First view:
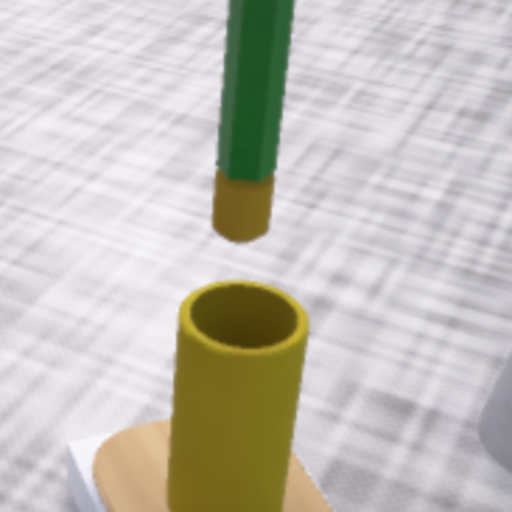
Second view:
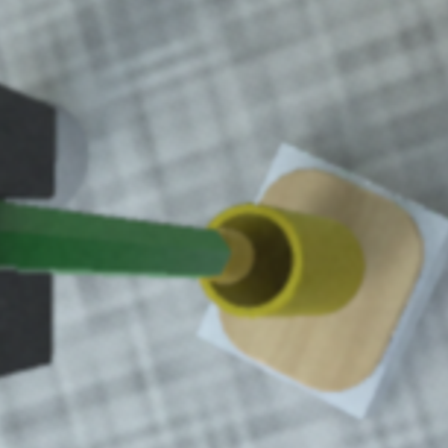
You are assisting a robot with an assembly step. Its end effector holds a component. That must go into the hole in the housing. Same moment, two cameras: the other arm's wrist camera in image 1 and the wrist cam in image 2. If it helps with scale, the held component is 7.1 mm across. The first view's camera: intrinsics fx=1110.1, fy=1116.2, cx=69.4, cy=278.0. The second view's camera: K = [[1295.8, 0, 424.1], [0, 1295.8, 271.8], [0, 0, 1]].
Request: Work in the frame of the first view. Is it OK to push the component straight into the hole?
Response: Yes. It's lined up and straight, so slide it straight in.
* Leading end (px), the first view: (239, 232)
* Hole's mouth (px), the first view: (243, 315)
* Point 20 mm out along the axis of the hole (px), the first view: (258, 182)
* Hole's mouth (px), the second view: (248, 260)
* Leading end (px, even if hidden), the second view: (231, 256)
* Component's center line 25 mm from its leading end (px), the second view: (153, 250)
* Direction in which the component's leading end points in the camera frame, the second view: [0.22, 0.02, 0.97]
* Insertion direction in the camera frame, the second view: [0.22, 0.02, 0.97]
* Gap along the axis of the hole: 14.1 mm
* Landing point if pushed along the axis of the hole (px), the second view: (266, 259)
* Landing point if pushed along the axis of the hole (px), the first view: (230, 324)
